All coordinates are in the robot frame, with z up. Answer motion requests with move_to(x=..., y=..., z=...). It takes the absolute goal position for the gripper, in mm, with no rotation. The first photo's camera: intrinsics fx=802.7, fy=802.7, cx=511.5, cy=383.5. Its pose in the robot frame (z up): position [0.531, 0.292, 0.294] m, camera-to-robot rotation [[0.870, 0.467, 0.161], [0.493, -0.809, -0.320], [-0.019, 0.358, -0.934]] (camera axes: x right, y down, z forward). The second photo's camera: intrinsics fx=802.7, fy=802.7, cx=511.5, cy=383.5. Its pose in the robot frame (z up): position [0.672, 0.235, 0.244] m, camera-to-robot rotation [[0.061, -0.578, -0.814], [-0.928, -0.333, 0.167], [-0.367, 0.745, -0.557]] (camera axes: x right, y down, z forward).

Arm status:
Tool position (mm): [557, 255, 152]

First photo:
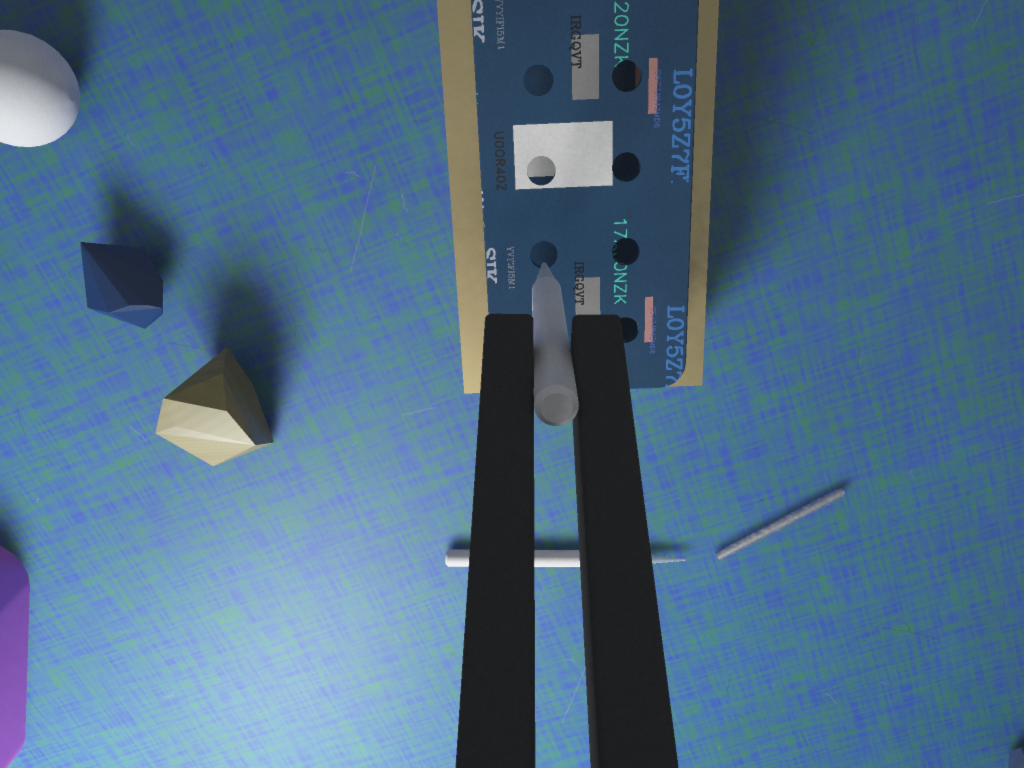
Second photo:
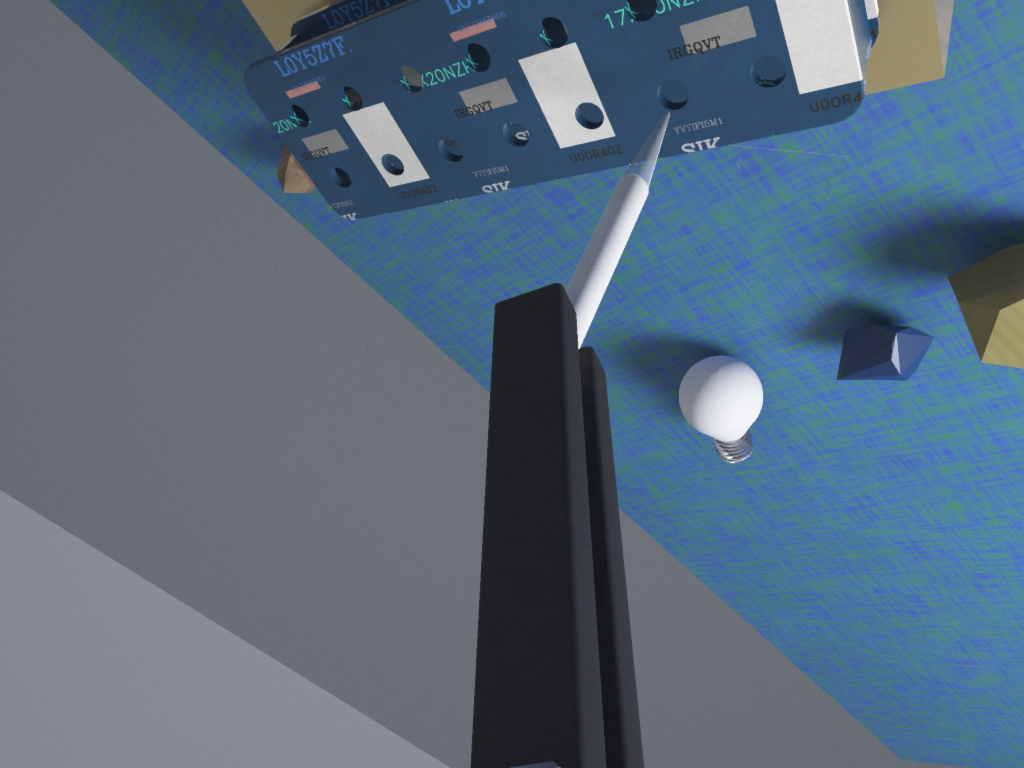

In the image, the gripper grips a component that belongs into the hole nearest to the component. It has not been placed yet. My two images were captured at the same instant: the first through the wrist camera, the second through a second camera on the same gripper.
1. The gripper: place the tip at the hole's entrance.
move_to(x=557, y=256, z=144)
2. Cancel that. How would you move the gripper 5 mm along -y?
move_to(x=557, y=250, z=152)
